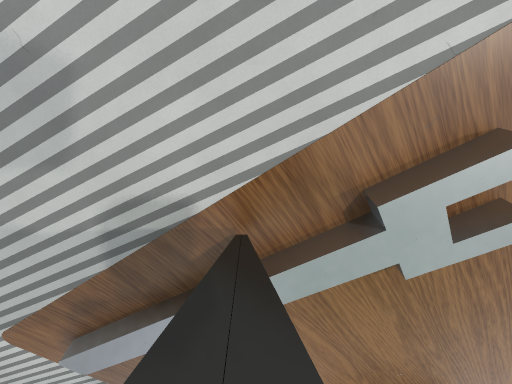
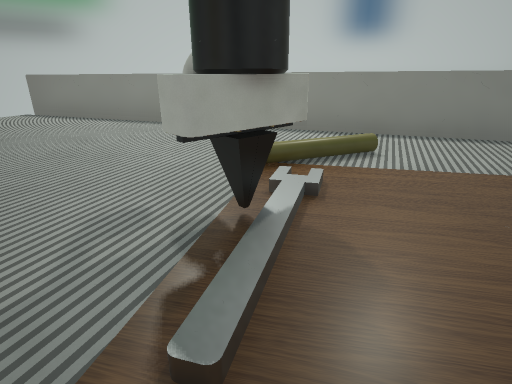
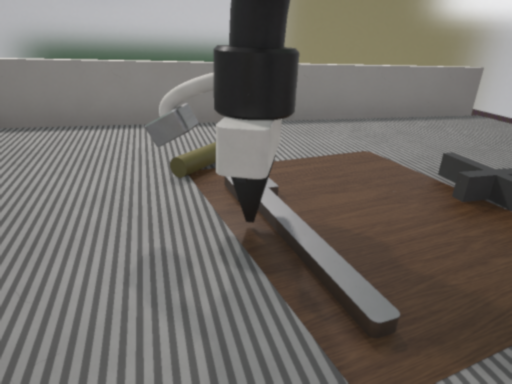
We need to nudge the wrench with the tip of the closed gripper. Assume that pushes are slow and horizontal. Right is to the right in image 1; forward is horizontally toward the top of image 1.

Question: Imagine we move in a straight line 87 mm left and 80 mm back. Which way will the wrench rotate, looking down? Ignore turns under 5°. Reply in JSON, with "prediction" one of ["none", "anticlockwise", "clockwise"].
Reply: {"prediction": "none"}

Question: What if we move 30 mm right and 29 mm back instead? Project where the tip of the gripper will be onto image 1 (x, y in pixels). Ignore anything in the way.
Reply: (299, 280)

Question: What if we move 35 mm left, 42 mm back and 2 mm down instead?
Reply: (183, 292)

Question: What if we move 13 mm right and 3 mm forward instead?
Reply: (270, 234)
